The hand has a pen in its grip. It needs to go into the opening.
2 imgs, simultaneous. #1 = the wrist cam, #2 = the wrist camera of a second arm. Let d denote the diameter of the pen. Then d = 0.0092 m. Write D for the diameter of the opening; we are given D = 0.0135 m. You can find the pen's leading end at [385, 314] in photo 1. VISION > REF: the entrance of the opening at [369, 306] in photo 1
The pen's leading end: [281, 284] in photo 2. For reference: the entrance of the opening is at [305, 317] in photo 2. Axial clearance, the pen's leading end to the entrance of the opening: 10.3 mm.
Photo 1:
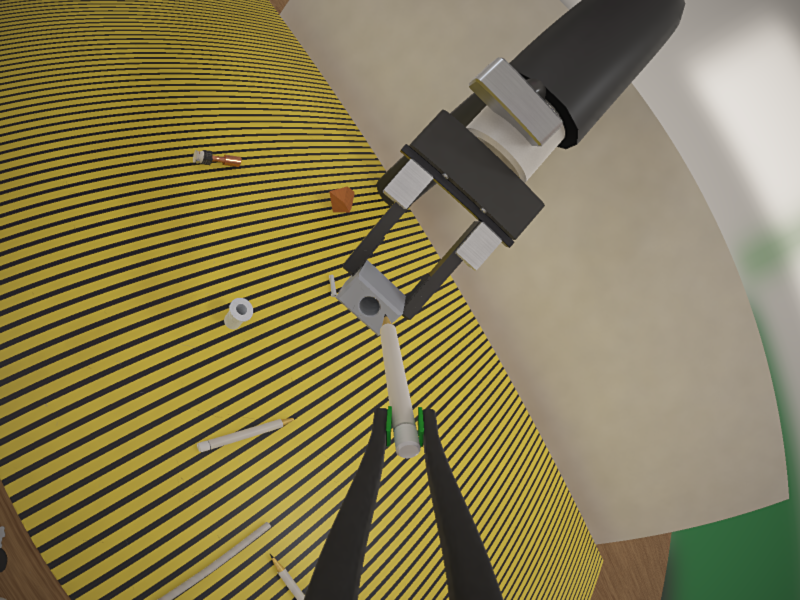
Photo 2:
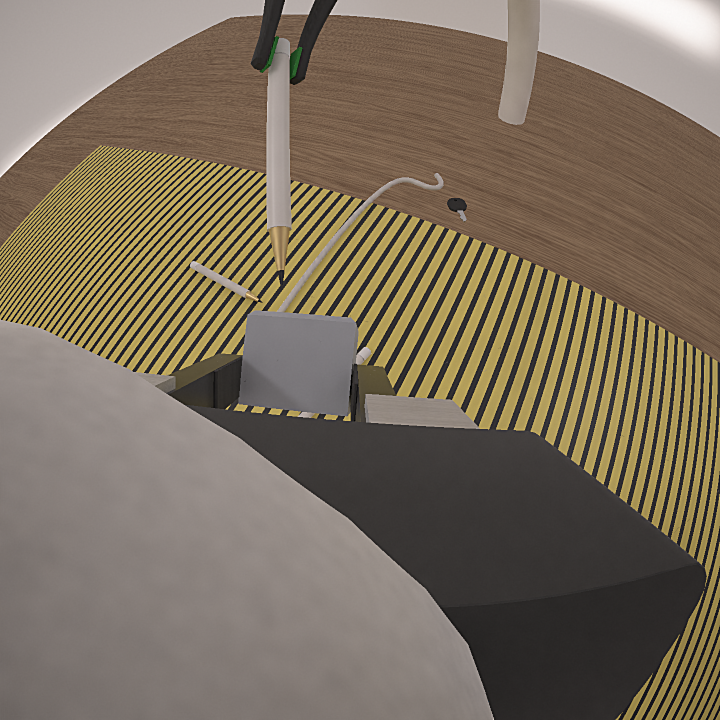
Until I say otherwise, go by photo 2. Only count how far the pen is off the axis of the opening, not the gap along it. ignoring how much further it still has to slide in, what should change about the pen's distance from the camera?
make it farther
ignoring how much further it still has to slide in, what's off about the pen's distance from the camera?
it's too close
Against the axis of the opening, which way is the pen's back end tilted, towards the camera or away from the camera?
Towards
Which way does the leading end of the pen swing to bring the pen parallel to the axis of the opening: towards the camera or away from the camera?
Towards
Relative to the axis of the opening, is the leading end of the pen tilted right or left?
Right
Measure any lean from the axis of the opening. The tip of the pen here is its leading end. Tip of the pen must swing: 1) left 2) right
1
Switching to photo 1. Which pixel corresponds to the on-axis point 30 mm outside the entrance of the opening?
[361, 327]
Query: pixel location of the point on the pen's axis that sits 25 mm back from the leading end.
[388, 334]
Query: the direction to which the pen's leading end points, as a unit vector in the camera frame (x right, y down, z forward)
[-0.11, -0.43, 0.89]
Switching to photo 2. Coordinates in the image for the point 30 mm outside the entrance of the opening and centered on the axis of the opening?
[314, 242]
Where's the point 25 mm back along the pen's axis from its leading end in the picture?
[279, 219]
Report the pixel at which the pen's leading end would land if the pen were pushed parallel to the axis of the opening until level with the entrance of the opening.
[278, 312]
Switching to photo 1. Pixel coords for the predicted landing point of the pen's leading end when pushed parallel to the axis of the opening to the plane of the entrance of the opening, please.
[387, 308]
